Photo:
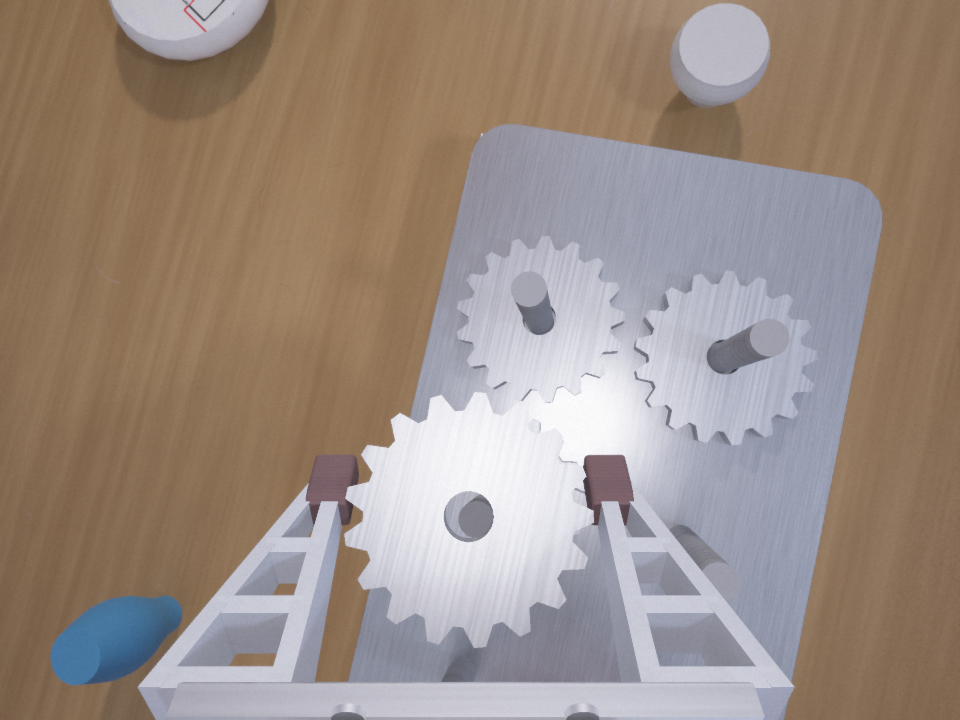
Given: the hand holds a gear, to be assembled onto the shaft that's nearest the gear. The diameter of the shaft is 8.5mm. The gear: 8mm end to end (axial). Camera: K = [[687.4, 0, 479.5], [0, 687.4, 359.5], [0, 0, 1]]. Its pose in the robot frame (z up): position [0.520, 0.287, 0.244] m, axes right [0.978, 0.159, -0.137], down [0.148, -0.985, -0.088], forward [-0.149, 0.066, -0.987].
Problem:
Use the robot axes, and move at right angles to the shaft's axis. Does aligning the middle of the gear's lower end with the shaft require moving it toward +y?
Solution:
no

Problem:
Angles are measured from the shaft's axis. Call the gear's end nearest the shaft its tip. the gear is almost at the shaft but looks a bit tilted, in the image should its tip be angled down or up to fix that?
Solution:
its tip should be angled up.

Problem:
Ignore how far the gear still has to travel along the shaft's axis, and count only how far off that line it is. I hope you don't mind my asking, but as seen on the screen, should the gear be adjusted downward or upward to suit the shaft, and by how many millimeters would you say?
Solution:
Downward, 3 mm

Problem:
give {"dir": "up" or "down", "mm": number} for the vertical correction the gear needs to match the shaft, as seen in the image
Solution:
{"dir": "down", "mm": 3}

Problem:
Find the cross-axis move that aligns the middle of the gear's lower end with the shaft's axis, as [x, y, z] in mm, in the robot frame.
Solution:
[0.5, -2.7, 0.0]

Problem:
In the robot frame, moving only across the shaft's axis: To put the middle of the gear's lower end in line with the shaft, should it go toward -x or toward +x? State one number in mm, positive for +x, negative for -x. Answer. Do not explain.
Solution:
0

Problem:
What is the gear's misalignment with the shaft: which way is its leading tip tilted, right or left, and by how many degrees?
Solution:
Left, 8 degrees

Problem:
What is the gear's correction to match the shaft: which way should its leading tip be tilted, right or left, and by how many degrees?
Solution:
Right, 8 degrees
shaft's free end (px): (476, 519)
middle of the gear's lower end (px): (469, 513)
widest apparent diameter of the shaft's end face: 37 px
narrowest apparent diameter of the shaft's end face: 36 px
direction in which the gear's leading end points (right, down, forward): [0.00, 0.16, 0.99]
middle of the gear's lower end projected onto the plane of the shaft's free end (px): (476, 507)
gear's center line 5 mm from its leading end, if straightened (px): (465, 516)
